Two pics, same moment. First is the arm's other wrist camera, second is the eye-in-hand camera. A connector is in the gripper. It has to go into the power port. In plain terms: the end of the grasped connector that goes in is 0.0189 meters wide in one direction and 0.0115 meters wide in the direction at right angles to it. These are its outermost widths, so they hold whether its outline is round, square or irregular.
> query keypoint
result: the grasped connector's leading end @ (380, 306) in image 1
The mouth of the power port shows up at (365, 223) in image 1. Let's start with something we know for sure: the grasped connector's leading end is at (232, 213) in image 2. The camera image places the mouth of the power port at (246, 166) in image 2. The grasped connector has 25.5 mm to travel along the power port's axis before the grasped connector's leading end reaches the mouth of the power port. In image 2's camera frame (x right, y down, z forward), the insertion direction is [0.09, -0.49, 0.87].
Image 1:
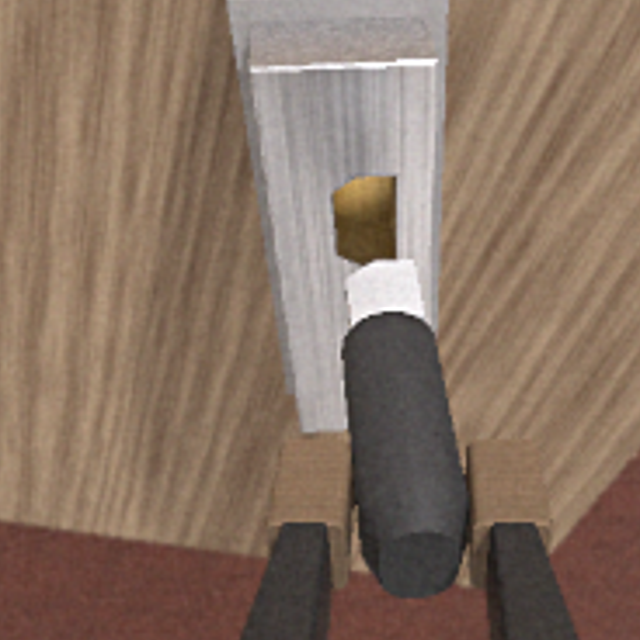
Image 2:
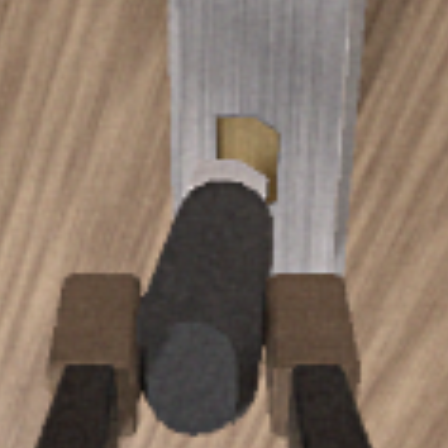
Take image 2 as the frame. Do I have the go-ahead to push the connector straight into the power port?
Not yet. Shift the connector 1.2 mm to the right. Then push it straight in.
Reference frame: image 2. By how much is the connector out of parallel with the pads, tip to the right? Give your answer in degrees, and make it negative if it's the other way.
+7
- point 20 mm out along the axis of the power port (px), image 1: (371, 287)
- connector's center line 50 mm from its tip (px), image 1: (414, 532)
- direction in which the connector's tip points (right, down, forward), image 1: [-0.11, -0.78, 0.61]
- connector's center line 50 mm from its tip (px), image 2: (197, 356)
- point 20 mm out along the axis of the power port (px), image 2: (241, 202)
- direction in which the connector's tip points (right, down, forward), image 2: [0.11, -0.49, 0.86]
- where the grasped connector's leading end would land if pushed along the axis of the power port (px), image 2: (240, 166)
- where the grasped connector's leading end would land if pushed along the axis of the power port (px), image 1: (371, 223)
